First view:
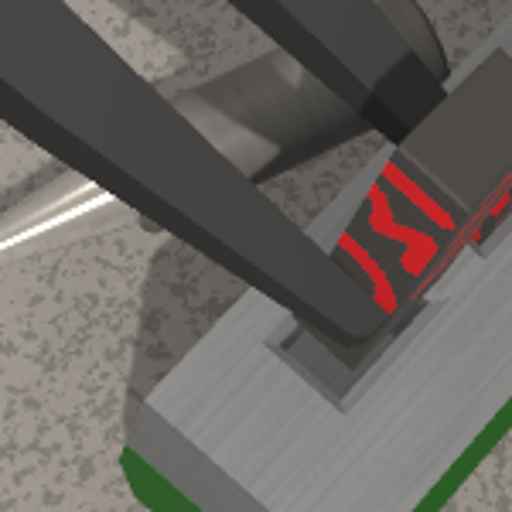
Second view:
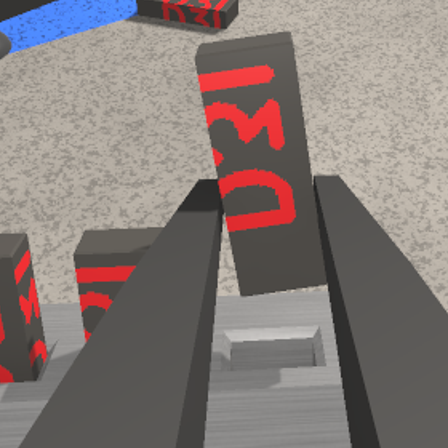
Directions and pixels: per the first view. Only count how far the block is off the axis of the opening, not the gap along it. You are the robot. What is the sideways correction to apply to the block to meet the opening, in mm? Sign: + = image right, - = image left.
+1.7 mm

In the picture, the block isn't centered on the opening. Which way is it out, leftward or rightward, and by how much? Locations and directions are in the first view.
Leftward, 1.7 mm

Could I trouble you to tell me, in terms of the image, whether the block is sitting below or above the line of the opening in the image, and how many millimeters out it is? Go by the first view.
Below, 1.7 mm

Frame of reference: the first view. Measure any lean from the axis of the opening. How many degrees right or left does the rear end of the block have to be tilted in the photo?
4.0° left.

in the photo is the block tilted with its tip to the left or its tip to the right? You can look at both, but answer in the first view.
left

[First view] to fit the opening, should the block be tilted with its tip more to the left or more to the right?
right

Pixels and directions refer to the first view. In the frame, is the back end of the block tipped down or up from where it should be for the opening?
up

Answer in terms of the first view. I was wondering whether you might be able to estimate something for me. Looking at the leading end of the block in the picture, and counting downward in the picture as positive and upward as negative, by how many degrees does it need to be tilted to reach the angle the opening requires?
-5.8°

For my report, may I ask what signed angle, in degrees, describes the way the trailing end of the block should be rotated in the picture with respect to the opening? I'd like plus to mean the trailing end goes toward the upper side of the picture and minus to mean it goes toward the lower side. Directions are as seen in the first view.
-5.8°
